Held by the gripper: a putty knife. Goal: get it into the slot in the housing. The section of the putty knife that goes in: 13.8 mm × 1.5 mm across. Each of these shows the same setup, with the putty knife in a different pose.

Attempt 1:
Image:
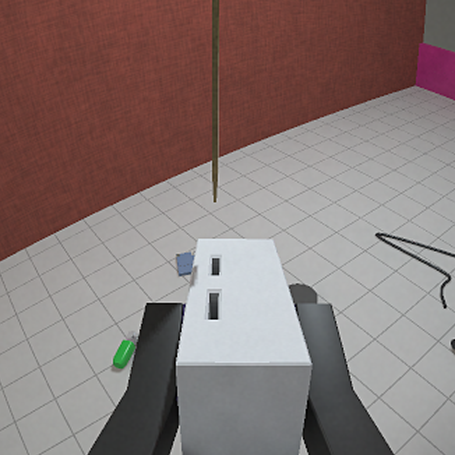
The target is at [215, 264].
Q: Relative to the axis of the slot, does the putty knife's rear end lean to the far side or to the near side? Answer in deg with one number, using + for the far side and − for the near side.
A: 0
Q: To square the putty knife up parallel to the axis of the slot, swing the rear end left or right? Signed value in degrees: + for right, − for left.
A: 0
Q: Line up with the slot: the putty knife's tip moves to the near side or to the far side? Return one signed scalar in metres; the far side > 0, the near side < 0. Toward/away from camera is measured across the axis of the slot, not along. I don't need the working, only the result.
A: 0.0000
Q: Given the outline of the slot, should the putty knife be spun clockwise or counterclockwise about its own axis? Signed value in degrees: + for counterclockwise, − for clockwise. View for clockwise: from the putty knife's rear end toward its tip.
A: 0

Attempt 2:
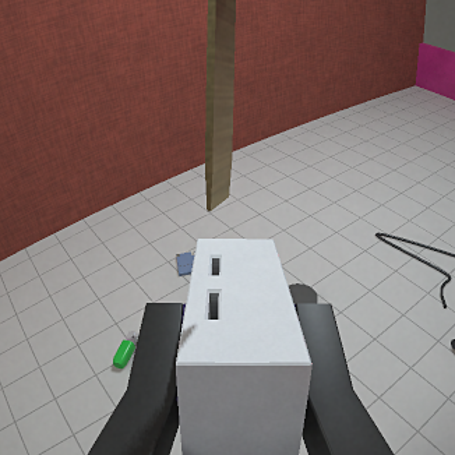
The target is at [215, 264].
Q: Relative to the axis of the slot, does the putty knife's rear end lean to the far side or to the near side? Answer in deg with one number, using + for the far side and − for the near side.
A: 0
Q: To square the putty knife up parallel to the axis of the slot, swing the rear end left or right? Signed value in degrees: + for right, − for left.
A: -1
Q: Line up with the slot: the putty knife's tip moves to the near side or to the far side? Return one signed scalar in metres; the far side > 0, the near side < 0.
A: 0.0310
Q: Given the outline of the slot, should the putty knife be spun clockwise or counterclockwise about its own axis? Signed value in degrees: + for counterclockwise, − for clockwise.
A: 16

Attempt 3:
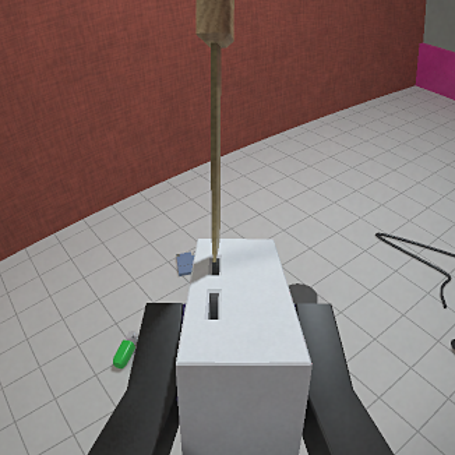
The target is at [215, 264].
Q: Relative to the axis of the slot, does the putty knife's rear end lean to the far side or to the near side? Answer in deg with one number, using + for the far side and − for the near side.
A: -1
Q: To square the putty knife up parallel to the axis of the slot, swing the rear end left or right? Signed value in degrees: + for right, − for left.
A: 0
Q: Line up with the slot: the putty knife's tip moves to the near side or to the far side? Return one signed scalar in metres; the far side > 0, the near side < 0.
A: -0.0025
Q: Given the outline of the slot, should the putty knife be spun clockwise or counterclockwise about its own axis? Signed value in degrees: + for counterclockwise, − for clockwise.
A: 4

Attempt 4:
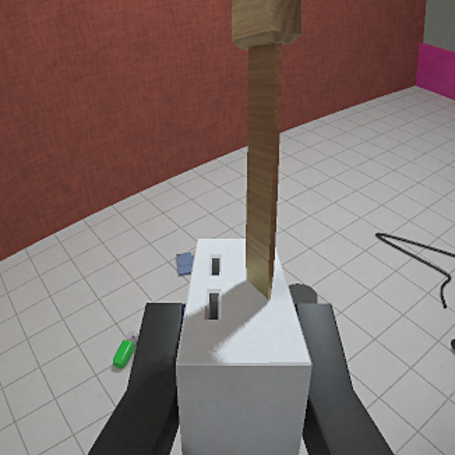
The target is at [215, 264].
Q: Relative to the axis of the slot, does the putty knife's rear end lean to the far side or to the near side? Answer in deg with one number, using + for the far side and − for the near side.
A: 0
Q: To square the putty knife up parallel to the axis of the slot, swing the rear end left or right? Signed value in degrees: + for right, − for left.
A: 0
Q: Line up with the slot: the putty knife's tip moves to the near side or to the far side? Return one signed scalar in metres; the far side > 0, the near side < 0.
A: 0.0165
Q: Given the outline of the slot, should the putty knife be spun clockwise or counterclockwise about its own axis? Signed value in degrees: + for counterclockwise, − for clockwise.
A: -21

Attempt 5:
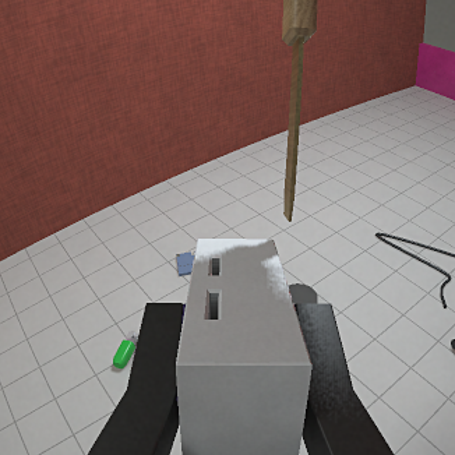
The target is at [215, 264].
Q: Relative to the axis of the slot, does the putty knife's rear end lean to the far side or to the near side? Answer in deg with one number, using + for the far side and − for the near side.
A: 5
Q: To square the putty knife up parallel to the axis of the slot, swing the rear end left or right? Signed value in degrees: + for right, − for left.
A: -2
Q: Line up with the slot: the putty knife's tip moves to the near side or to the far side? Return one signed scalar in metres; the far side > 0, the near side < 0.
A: -0.0245
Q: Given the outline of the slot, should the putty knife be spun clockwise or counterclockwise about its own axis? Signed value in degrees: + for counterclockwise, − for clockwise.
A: 0

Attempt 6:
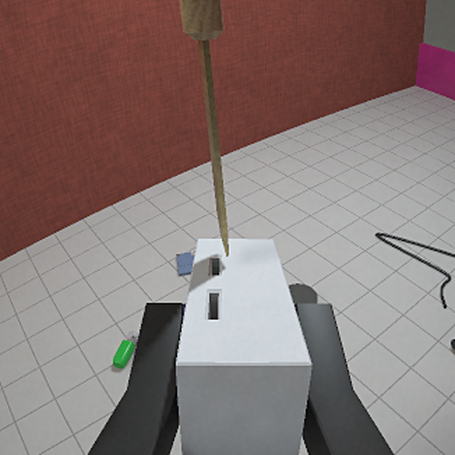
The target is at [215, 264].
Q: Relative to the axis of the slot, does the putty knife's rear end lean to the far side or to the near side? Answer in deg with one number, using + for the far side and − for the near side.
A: -11
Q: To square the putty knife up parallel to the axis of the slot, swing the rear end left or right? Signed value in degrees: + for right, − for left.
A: 5
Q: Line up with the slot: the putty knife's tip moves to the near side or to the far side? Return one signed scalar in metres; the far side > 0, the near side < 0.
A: -0.0044
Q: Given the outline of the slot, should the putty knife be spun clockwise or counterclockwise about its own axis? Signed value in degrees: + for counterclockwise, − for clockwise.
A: -7

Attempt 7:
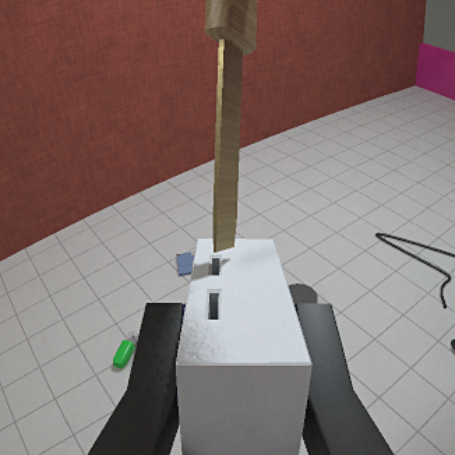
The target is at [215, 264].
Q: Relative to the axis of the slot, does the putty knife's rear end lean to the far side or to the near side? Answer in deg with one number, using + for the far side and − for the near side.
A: 12
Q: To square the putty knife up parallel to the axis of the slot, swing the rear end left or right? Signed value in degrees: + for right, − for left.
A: -2
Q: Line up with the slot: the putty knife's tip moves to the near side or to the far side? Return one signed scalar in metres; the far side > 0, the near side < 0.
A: -0.0001
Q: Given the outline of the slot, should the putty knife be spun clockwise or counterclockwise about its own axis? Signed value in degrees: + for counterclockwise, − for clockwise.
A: 24

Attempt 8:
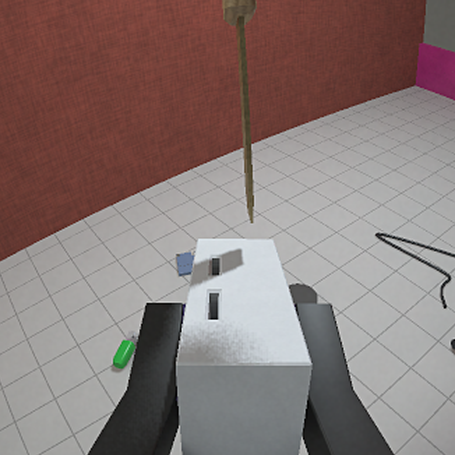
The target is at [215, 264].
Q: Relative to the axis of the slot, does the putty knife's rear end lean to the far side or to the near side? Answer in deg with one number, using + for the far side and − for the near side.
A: 1
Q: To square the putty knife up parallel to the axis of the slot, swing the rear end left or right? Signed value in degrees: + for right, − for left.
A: 4
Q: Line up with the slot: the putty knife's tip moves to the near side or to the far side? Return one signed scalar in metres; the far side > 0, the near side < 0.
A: -0.0112
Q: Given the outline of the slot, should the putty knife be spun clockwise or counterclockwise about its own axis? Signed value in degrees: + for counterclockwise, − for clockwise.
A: -1
